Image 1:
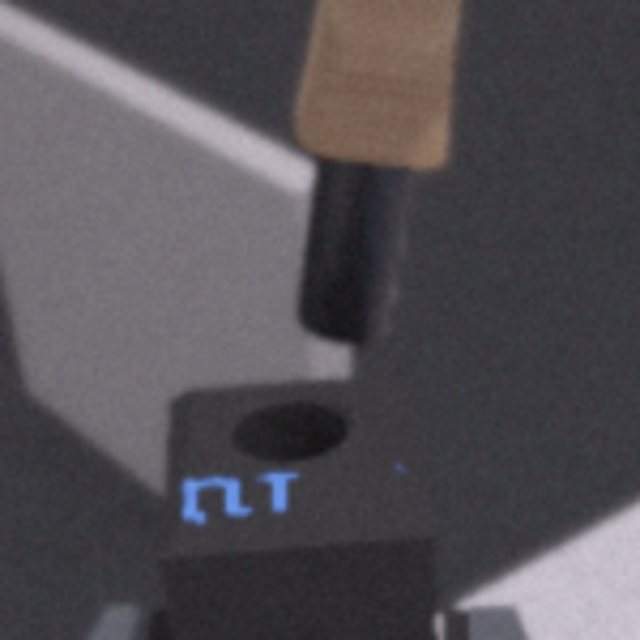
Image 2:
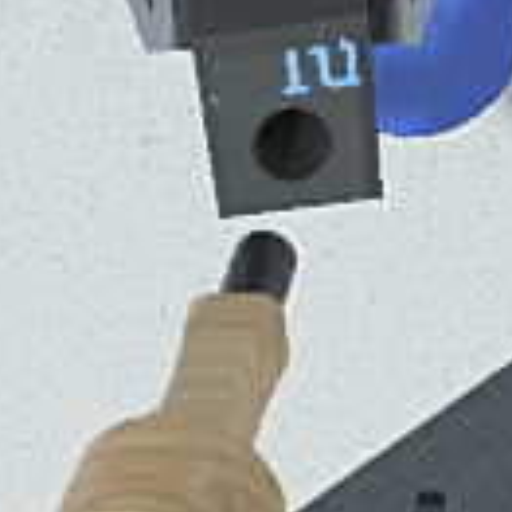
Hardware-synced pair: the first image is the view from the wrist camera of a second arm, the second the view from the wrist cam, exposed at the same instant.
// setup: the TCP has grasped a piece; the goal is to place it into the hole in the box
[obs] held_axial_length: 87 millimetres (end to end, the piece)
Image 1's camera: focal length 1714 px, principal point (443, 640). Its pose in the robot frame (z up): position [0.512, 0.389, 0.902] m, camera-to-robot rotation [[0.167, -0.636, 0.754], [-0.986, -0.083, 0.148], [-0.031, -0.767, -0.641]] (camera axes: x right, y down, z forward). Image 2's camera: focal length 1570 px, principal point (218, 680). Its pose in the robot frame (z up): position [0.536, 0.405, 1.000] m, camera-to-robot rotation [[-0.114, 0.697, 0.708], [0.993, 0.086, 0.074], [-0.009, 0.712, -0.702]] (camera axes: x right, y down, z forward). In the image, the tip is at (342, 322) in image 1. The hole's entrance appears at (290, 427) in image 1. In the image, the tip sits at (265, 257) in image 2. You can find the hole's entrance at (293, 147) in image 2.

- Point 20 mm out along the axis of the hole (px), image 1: (264, 180)
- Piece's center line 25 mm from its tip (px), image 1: (387, 20)
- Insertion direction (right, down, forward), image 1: [0.03, 0.78, 0.63]
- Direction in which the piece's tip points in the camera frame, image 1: [-0.17, 0.76, 0.62]
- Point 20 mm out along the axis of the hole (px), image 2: (298, 240)
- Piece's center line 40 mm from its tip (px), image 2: (193, 466)
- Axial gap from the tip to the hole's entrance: 2 mm
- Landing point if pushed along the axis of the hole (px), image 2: (265, 249)
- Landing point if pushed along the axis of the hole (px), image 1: (344, 342)

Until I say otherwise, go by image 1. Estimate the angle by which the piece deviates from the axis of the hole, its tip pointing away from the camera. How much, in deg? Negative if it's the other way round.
1.5

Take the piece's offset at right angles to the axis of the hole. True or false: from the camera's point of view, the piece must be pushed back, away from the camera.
False

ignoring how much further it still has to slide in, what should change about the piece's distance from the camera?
make it closer

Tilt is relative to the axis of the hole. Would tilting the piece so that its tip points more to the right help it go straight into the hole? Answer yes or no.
yes

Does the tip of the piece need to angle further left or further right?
Further right

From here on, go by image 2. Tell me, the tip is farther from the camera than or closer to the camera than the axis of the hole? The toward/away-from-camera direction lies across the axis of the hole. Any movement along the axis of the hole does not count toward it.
Farther

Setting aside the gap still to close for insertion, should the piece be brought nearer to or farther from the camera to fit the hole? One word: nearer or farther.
nearer
